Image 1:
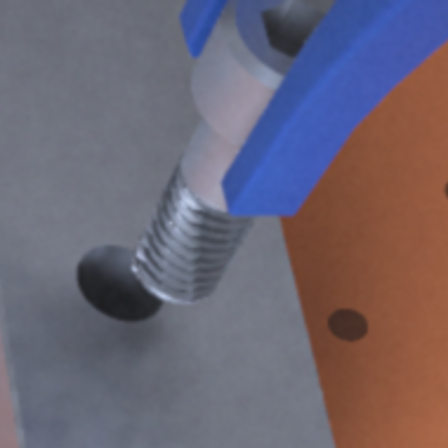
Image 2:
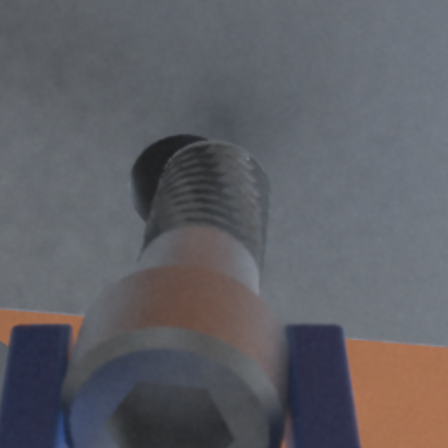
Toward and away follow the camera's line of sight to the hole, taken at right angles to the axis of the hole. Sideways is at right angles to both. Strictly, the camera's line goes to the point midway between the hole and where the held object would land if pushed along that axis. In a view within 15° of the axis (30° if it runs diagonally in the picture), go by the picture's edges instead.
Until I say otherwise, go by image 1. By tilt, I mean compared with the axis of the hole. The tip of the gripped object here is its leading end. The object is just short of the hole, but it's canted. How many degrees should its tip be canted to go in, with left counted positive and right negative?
+3°

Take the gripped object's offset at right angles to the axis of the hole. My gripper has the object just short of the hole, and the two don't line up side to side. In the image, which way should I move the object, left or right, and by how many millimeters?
Left, 5.0 mm

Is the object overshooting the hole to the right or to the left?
right

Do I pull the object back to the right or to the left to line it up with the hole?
left
